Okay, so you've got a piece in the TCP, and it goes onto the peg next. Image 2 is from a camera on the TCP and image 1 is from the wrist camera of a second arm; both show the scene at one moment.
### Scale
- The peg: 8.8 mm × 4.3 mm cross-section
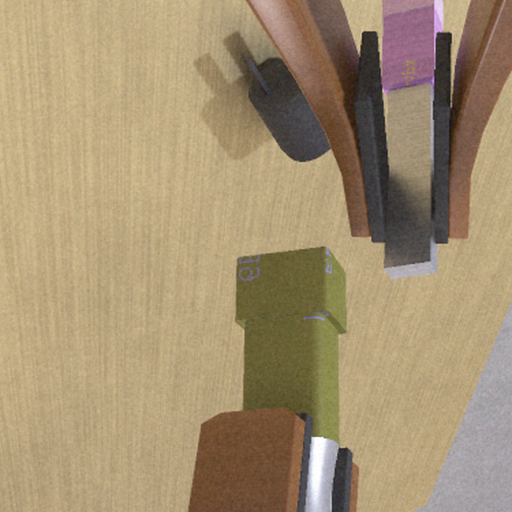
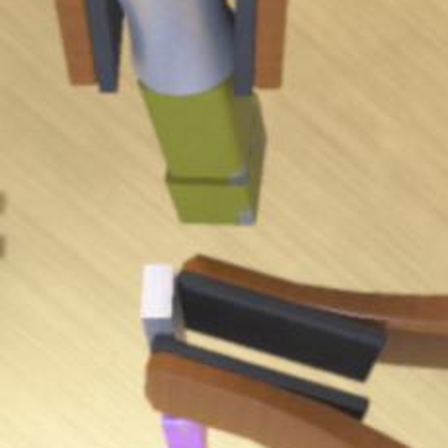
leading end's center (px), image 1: [292, 264]
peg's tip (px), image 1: [410, 270]
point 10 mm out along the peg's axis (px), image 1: [410, 320]
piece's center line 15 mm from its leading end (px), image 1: [292, 345]
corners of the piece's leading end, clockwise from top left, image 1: [235, 256], [327, 245], [346, 272], [261, 282]
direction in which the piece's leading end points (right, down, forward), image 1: [-0.05, -0.96, 0.29]
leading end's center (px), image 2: [223, 179]
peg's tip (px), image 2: [157, 290]
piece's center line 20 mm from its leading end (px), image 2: [202, 103]
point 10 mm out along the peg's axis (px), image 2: [150, 258]
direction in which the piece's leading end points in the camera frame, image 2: [0.15, 0.44, 0.88]
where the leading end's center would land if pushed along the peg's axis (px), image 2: [224, 182]
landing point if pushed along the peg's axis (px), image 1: [293, 260]
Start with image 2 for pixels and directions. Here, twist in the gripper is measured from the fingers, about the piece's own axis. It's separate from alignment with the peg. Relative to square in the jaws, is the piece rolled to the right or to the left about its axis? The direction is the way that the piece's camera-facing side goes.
left
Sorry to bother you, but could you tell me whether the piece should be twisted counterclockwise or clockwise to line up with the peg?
Counterclockwise
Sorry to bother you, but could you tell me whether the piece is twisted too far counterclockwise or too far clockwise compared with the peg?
Clockwise
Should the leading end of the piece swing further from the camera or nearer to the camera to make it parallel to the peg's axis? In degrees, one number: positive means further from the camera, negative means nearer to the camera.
0
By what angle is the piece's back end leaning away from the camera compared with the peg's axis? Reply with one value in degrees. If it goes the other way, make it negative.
0
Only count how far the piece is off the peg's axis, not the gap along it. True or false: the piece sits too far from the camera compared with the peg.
True
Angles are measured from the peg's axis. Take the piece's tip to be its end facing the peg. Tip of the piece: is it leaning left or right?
Right.
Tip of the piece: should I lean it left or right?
Left.
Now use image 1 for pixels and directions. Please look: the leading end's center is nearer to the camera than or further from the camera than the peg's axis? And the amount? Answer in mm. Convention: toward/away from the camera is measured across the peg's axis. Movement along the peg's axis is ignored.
nearer, 1.5 mm
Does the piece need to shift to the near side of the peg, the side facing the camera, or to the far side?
far
